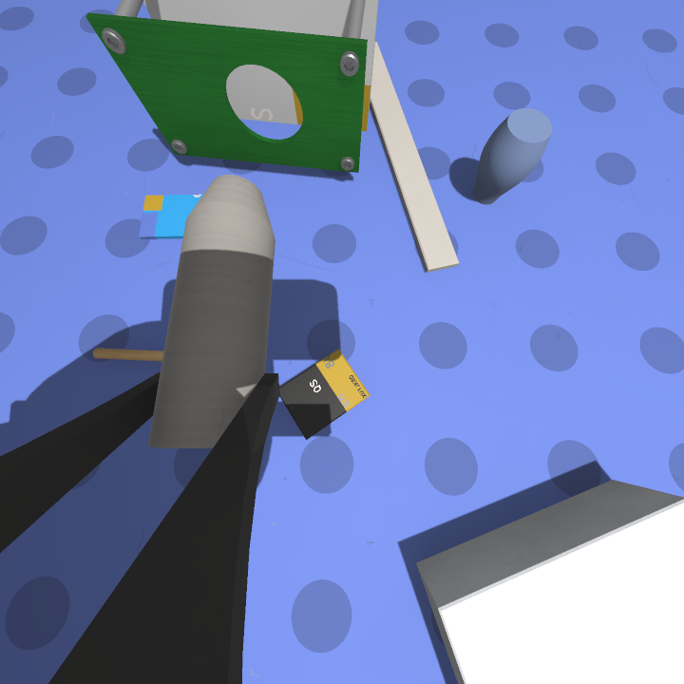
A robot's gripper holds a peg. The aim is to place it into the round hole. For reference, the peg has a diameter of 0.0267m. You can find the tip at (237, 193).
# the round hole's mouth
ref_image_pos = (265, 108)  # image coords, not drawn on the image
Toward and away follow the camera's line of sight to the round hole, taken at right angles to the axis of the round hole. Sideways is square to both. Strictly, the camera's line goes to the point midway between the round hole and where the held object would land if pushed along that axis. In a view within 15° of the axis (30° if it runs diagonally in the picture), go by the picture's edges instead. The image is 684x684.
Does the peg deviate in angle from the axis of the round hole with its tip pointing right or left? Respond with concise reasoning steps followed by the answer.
Tip at (237, 193)
50 mm back along its center line: (220, 337)
If it were straight, that would be at (203, 336)
The difference has a component of 17.1 px right
At about 3.77 px/mm, that's 17.1 / 3.77 = 4.5 mm
Its rear end leans asin(4.5 / 50) = 5° that way, so its tip points left
Answer: Left

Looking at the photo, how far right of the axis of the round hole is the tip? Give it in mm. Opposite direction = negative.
-2.3

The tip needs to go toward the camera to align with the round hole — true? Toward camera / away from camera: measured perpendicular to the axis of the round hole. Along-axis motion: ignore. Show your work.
Tip at (237, 193), round hole at (265, 108)
Gap along the axis ≈ 49.0 mm
Pushed straight in, it lands at (264, 86)
Its miss has a component of 20.0 px toward the camera
Scale that way ≈ 2.35 px/mm
Offset = 20.0 / 2.35 = 8.5 mm
Answer: No

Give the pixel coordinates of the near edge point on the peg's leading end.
(241, 177)

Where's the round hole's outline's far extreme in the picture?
(257, 138)

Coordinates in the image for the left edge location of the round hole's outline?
(225, 86)

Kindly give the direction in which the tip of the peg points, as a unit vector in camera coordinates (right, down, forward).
[0.00, -0.97, 0.25]

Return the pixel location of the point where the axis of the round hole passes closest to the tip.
(241, 210)
